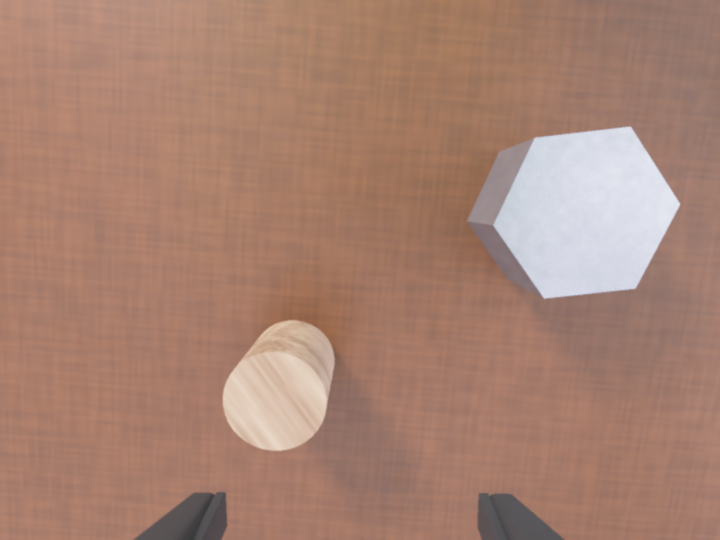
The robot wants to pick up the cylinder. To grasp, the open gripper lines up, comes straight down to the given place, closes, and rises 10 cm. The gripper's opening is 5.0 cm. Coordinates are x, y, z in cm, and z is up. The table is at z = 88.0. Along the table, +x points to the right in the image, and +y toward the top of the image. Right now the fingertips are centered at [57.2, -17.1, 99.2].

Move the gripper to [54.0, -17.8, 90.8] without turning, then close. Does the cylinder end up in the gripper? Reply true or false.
true

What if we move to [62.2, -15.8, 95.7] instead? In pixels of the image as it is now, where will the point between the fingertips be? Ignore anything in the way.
[541, 381]
